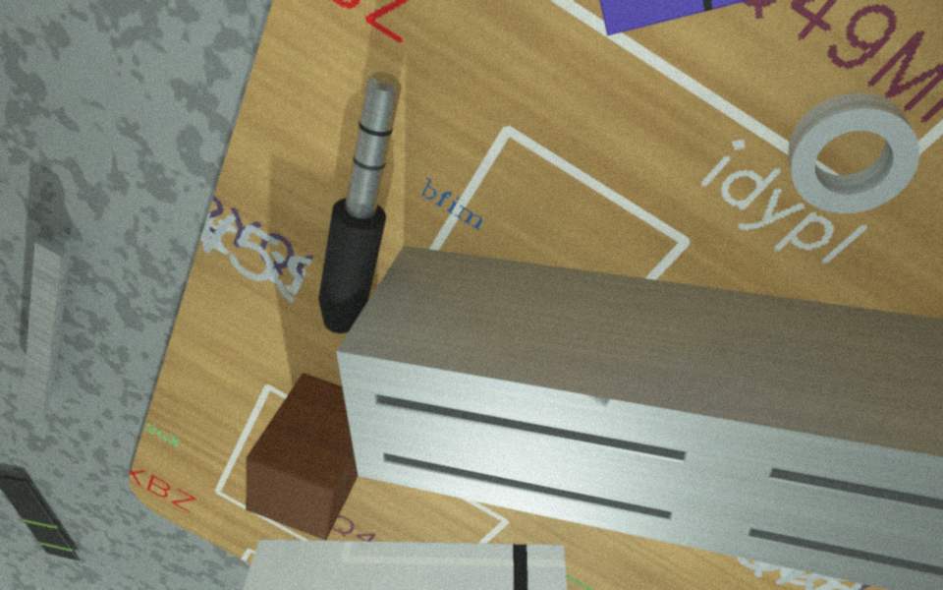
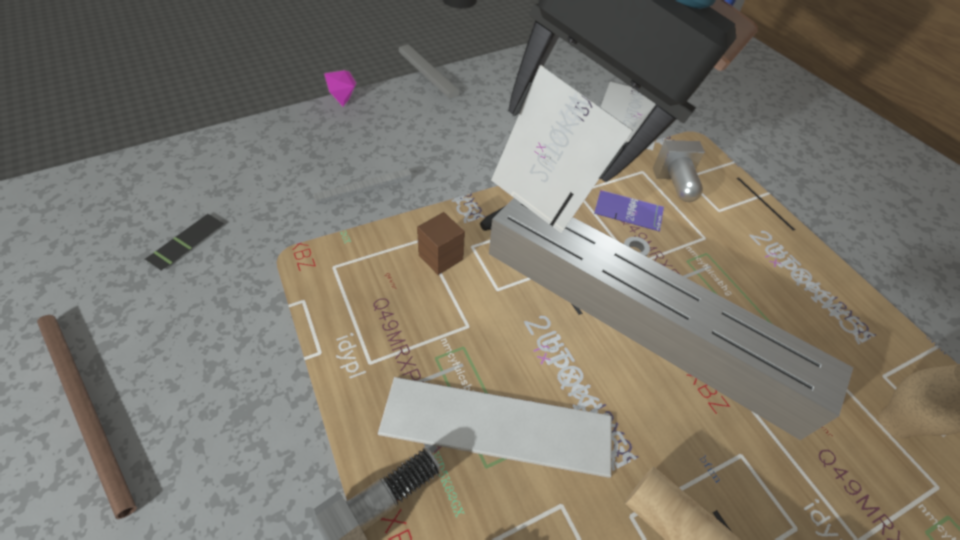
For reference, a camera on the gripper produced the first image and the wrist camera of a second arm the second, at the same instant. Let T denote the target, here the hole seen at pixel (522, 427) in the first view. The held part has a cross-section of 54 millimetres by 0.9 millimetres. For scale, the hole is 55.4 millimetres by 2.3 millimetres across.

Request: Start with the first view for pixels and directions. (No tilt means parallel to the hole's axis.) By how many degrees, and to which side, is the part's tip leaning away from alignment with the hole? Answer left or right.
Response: 12.2 degrees, left
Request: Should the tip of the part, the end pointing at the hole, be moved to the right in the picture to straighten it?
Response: Yes
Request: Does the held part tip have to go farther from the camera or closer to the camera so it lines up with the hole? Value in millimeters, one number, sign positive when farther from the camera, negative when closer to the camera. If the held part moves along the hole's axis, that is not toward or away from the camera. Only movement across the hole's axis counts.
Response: -19.4
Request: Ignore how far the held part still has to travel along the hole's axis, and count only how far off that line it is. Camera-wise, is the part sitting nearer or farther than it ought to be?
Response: farther
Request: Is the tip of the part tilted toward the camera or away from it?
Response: away
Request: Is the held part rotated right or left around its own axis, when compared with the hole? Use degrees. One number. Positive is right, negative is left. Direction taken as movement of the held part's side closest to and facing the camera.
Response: -0.7
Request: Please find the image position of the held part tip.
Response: (410, 542)
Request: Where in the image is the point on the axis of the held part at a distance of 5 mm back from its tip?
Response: (407, 568)
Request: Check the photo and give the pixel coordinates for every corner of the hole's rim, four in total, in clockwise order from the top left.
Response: (376, 395), (685, 452), (682, 461), (377, 404)
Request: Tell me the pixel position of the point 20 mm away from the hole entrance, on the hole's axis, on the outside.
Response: (496, 520)
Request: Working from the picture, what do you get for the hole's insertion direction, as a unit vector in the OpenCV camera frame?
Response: [0.26, -0.58, 0.77]
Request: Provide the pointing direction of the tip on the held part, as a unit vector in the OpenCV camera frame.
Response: [0.04, -0.58, 0.82]
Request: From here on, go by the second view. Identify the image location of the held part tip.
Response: (526, 206)
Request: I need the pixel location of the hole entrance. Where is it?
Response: (557, 222)
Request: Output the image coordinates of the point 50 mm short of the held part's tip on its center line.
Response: (557, 149)
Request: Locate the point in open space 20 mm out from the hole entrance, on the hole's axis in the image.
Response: (563, 200)
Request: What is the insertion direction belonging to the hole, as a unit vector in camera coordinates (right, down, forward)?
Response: [-0.06, 0.61, 0.79]
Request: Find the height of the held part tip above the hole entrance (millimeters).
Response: 17.1 mm
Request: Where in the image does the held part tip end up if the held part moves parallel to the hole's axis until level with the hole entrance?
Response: (522, 225)
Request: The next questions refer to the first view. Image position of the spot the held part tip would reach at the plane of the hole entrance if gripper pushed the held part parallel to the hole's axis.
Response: (439, 468)
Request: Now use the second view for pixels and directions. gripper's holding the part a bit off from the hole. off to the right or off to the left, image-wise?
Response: to the left
